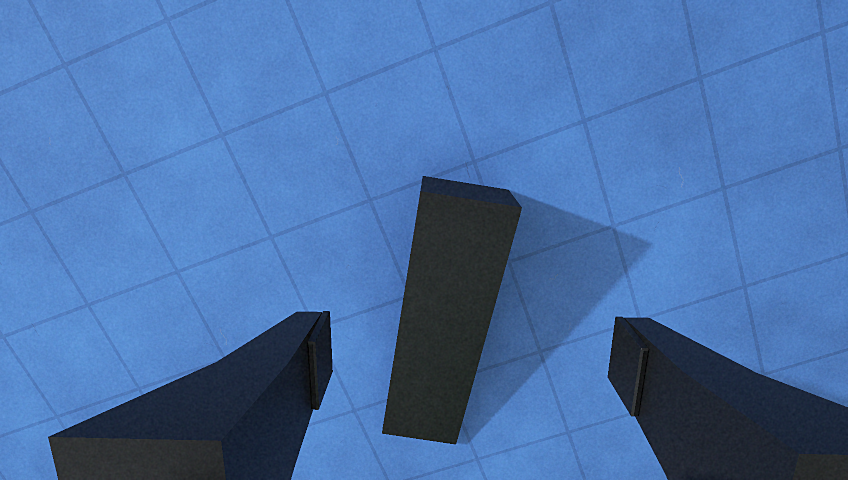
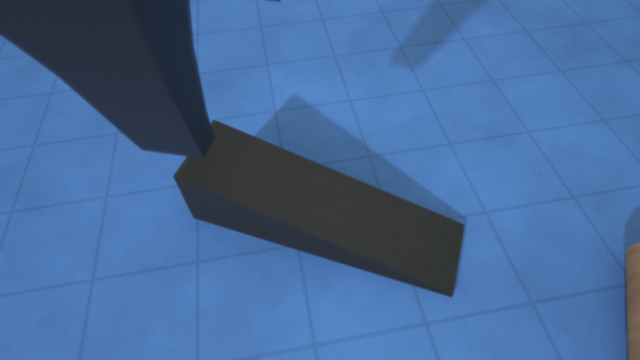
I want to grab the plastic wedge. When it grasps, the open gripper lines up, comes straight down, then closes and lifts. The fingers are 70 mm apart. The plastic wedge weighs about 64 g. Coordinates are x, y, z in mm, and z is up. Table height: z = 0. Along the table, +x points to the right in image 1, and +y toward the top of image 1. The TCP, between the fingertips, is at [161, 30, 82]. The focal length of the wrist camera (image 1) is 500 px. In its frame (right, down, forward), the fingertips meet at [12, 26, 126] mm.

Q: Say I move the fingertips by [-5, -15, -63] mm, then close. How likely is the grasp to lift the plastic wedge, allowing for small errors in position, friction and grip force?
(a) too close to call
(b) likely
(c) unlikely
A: a
